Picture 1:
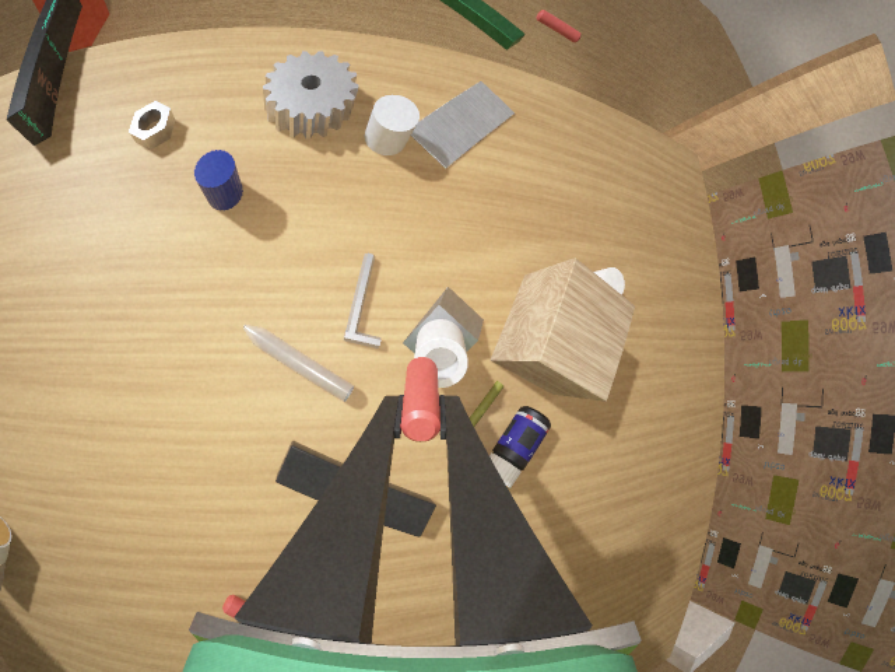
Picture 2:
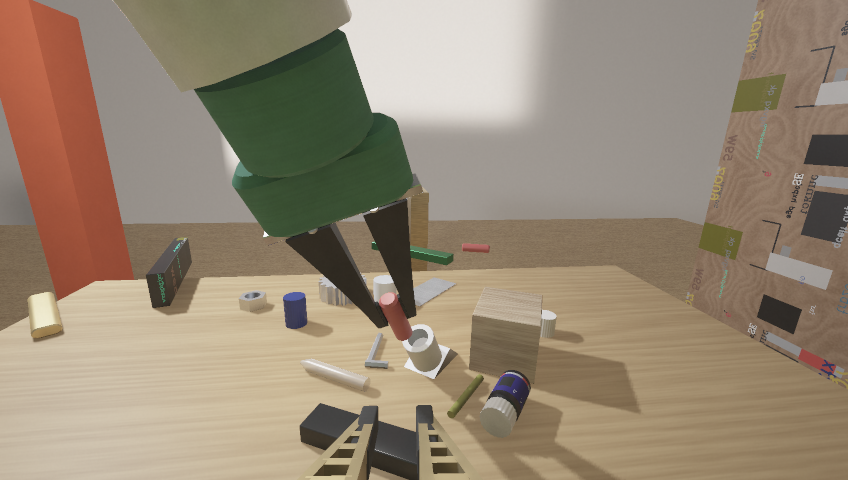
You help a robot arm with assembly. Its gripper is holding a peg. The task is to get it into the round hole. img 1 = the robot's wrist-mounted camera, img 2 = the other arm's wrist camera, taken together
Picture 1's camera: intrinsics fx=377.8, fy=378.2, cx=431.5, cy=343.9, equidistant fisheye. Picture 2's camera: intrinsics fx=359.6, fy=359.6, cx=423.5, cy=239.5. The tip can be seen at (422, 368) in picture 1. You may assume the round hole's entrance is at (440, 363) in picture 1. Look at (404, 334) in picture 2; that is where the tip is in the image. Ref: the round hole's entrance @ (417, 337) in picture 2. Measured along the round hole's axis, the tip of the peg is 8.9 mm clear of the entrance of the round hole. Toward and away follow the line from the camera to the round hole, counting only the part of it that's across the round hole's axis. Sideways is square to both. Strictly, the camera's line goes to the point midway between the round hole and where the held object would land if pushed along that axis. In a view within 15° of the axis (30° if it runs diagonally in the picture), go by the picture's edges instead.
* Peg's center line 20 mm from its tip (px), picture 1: (421, 390)
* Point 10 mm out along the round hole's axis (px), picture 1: (441, 372)
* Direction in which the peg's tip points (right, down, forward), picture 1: [-0.01, -0.39, 0.92]
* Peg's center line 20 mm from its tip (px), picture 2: (397, 320)
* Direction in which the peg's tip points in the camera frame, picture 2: [0.21, 0.71, 0.68]
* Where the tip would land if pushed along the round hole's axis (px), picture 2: (407, 340)
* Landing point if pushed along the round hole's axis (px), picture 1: (422, 361)

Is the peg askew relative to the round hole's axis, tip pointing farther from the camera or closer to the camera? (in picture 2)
Farther

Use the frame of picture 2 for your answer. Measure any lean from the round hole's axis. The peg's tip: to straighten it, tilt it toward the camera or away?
Toward, by 3°.

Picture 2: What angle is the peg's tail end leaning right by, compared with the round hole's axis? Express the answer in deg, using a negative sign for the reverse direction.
1

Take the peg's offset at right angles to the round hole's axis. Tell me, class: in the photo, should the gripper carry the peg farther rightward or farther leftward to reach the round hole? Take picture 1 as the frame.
It should carry it farther rightward.
